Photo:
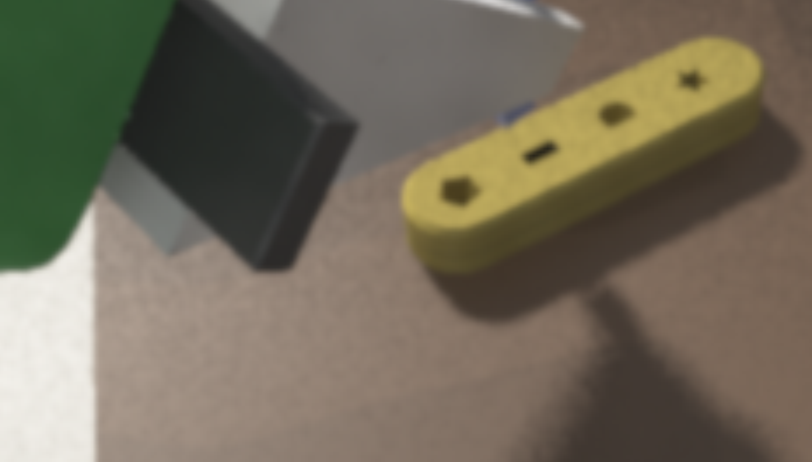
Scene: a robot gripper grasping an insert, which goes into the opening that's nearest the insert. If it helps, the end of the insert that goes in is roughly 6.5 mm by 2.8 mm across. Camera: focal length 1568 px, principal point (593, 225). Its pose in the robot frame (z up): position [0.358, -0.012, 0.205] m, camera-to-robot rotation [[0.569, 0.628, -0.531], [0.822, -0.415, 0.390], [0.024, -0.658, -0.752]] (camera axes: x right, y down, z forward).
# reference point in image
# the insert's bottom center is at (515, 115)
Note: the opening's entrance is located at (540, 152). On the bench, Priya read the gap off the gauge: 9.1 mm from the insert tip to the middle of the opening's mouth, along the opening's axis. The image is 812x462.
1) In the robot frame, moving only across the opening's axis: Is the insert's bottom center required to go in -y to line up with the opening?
No
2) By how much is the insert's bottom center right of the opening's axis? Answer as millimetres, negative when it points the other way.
-4
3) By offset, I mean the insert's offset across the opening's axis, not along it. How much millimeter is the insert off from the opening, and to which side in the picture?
4 mm to the left
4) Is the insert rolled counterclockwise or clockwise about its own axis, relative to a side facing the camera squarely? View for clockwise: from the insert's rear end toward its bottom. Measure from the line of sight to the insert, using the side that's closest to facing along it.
Counterclockwise
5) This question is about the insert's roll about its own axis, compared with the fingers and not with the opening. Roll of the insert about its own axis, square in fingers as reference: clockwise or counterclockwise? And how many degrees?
Can't tell exactly from this view: probably between 4.0° clockwise and 26.0° counterclockwise. A closer look or another angle would help.
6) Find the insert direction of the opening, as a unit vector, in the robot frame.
[0.00, 0.00, -1.00]
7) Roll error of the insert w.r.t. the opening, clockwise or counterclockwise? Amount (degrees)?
Can't tell exactly from this view: probably between 2.0° clockwise and 29.0° counterclockwise. I'd look again from closer, or from another side.
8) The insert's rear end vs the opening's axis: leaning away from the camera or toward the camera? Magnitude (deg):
Unclear from this view: somewhere between 14.0° toward and 17.0° away. A closer look or another angle would help.
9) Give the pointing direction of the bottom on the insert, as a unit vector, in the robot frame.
[-0.01, 0.14, -0.99]
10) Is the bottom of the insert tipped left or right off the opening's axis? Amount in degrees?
Can't tell exactly from this view: somewhere between 4.0° left and 27.0° right. I'd look again from closer, or from another side.
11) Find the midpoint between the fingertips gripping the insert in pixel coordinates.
(521, 27)
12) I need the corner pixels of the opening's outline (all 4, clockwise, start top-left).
(519, 154), (551, 139), (561, 150), (528, 165)
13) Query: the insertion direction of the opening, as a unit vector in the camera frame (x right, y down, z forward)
[-0.02, 0.66, 0.75]
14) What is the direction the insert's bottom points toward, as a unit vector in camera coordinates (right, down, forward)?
[0.09, 0.59, 0.80]
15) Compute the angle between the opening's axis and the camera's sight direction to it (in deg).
43.9°
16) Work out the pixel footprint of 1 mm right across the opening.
5.8
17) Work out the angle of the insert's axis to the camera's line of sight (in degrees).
40.9°
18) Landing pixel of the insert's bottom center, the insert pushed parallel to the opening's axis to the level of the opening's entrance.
(516, 152)
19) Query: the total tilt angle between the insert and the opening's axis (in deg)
8.2°
